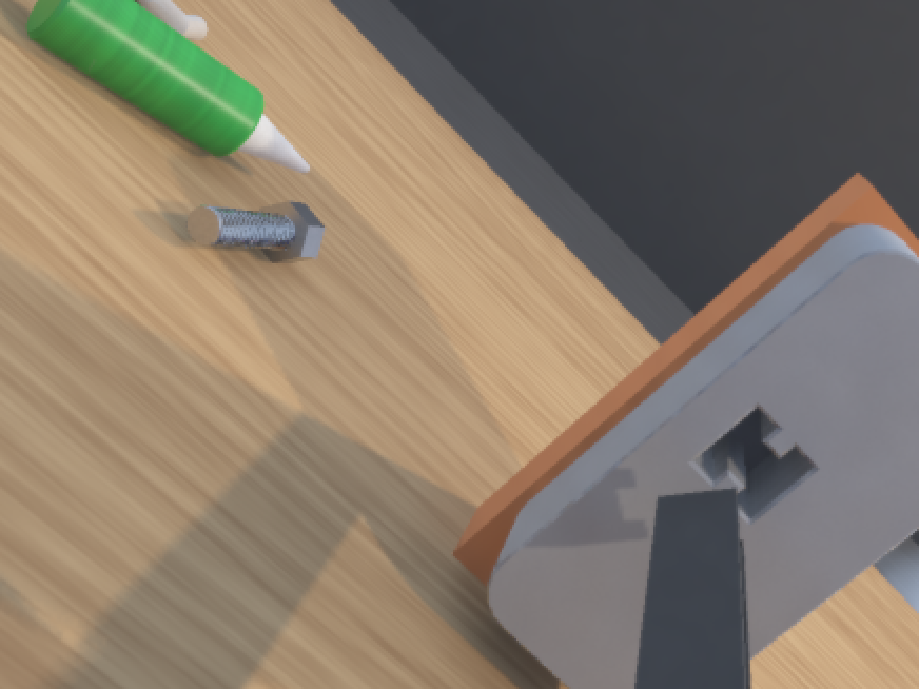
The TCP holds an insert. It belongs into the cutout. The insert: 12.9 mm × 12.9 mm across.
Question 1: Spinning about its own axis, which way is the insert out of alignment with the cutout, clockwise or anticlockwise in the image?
It's out clockwise.

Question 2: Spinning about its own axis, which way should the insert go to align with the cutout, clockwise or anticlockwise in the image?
It should go anticlockwise.

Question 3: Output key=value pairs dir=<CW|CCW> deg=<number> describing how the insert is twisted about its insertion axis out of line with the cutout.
dir=CW deg=35

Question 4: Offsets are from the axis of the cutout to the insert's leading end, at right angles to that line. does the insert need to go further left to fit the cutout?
no

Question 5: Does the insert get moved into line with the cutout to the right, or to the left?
right

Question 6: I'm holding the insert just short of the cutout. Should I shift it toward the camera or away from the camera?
I should shift it toward the camera.

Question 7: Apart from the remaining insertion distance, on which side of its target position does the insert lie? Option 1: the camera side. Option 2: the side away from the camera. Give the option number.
2

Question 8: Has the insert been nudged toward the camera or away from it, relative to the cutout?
Away from it

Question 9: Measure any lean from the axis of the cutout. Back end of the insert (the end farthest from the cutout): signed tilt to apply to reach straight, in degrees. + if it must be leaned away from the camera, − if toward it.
-2°

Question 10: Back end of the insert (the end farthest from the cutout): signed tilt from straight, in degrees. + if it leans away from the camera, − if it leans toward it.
2°

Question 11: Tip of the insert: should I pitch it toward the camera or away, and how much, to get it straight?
Away, 2°
